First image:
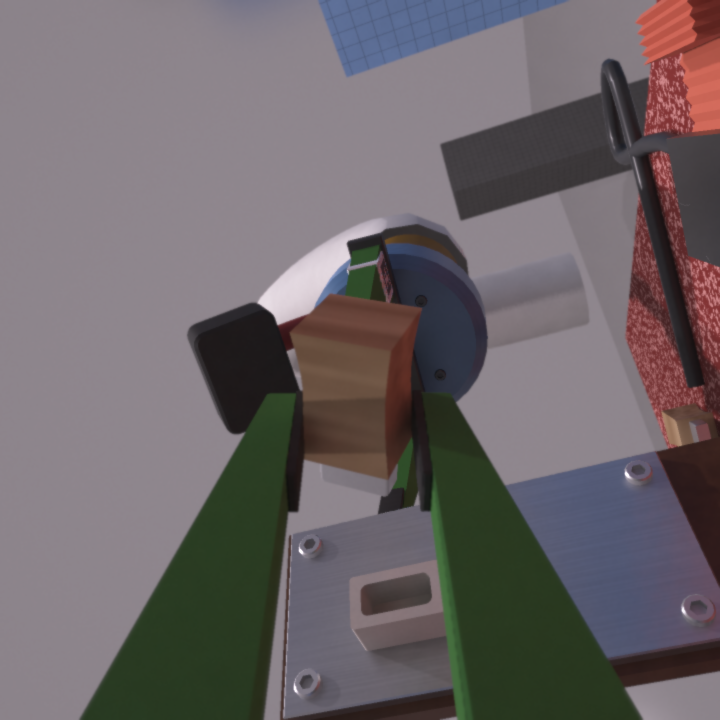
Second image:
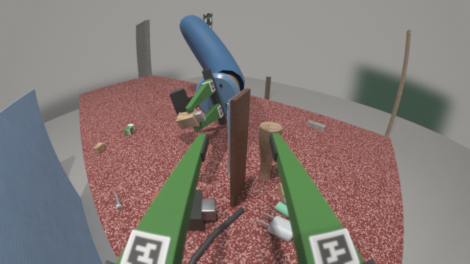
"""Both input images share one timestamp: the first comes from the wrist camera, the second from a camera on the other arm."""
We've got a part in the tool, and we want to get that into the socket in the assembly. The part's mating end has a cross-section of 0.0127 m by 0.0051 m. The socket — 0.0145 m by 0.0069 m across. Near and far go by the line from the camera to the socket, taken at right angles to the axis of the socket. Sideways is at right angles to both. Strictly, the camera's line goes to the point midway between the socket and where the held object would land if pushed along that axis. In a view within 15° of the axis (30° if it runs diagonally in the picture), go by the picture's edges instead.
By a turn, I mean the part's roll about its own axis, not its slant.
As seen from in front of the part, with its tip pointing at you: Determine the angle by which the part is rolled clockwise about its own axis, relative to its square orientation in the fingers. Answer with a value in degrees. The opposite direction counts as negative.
-21

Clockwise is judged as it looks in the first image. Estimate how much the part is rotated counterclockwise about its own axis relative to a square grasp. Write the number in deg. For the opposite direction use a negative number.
-21

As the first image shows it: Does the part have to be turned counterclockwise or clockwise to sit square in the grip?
Counterclockwise

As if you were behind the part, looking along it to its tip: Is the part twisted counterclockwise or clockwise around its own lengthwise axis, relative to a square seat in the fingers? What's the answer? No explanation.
Clockwise
